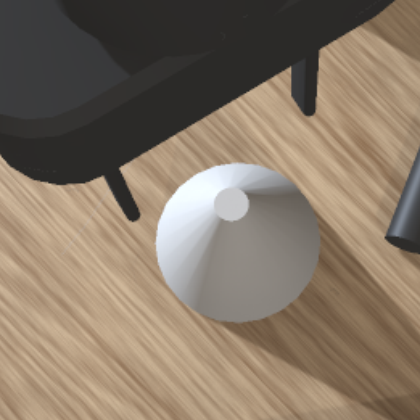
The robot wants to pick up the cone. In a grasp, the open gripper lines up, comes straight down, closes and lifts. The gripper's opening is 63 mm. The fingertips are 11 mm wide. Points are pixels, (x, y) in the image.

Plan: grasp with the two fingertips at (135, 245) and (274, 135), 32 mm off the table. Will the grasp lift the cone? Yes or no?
No
